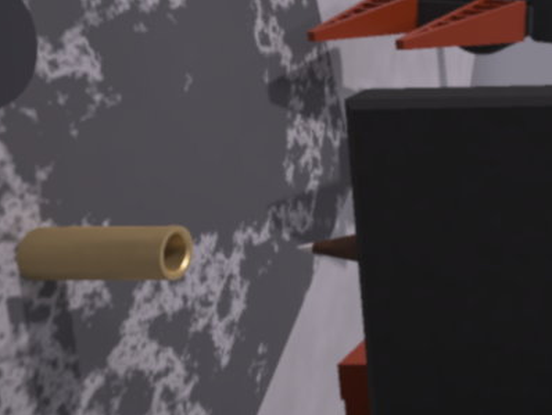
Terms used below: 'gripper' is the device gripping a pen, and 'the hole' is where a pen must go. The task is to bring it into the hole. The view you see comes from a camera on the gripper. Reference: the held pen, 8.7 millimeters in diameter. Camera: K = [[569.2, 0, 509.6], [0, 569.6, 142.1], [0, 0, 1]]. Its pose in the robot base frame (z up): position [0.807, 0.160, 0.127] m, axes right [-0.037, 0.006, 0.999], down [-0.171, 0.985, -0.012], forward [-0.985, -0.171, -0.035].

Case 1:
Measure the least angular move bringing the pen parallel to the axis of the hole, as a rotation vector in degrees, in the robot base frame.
[0, 3, 0]
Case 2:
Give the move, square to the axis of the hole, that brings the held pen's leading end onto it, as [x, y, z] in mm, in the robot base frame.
[-0.8, 1.0, 0.0]
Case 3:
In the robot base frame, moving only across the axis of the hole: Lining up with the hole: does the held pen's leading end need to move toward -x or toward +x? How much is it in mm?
-x, 0.8 mm
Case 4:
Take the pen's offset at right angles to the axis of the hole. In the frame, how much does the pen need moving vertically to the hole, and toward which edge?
0.9 mm, toward the bottom edge
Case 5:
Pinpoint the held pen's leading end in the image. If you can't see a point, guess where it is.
[297, 248]
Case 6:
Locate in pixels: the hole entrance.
[177, 252]
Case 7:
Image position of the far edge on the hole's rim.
[188, 252]
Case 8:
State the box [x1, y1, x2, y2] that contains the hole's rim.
[165, 233, 188, 271]
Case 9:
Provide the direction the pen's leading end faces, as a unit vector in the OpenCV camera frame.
[-1.00, 0.01, -0.02]
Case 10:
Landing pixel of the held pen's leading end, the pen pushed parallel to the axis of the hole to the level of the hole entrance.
[175, 248]
